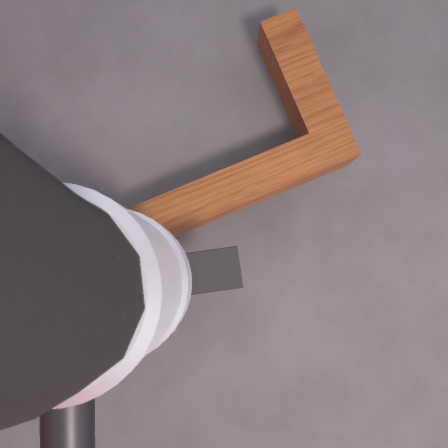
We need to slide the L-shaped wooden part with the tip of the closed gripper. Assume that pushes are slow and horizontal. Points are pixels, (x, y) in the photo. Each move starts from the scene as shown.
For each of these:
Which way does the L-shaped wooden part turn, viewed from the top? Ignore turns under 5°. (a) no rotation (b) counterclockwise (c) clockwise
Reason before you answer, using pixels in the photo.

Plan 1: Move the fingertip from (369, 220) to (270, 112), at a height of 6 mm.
Center of mass: (251, 155)
Looking along the push, its line passes 26 mm right of the center of mass.
Pushing on the right turns it counterclockwise.
Answer: b

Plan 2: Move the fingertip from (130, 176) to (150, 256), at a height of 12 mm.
Center of mass: (251, 155)
Looking along the push, its line passes 67 mm right of the center of mass.
Pushing on the right turns it counterclockwise.
Answer: b
